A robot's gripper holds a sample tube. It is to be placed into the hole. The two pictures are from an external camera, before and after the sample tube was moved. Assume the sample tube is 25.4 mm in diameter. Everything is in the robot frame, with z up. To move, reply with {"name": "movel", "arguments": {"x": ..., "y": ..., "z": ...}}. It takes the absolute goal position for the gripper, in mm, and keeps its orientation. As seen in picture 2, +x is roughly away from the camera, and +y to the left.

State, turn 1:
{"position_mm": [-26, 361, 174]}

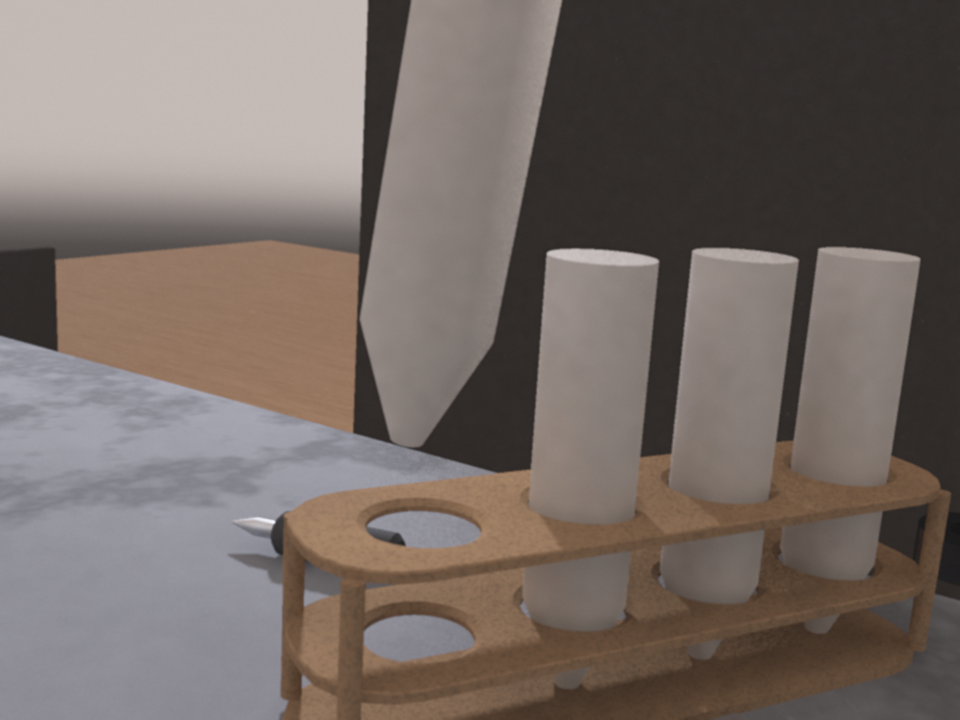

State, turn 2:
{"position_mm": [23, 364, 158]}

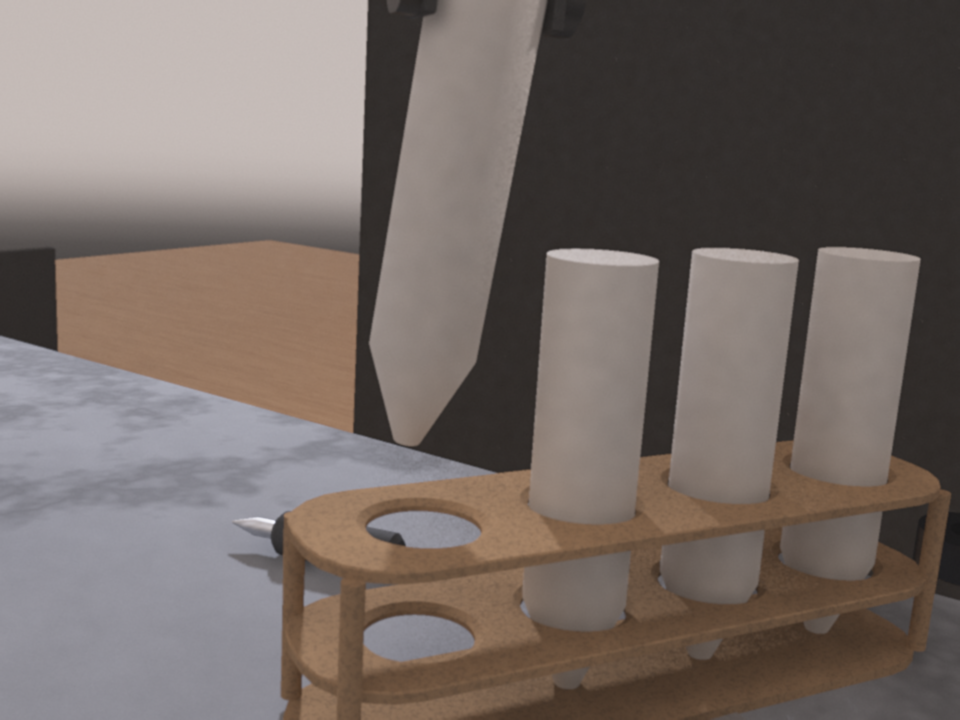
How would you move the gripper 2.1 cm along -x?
{"name": "movel", "arguments": {"x": 2, "y": 364, "z": 158}}
